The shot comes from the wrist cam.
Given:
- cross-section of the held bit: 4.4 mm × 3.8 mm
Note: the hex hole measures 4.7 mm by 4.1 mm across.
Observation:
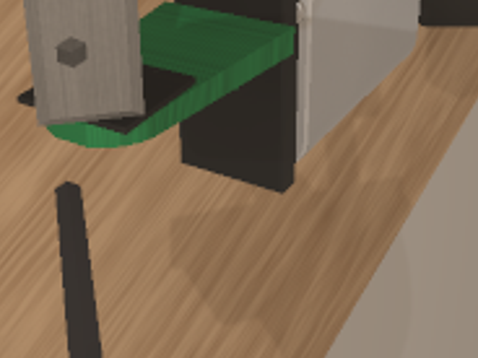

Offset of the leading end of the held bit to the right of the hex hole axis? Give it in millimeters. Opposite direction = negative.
-3.3

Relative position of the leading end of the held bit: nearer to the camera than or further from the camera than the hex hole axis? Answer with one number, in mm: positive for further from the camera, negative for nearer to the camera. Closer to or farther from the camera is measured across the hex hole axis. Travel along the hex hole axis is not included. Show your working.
Tip at (68, 192), hex hole at (71, 52)
Gap along the axis ≈ 0.2 mm
Pushed straight in, it lands at (68, 191)
Its miss has a component of 137.2 px further from the camera
Scale that way ≈ 6.24 px/mm
Offset = 137.2 / 6.24 = 22.0 mm
So: 22.0
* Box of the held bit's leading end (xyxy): [54, 180, 81, 204]
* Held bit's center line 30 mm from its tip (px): (82, 327)
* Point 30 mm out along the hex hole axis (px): (91, 164)
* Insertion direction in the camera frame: [-0.08, -0.46, 0.88]
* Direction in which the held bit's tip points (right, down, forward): [-0.07, -0.46, 0.89]
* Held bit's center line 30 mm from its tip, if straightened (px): (85, 327)
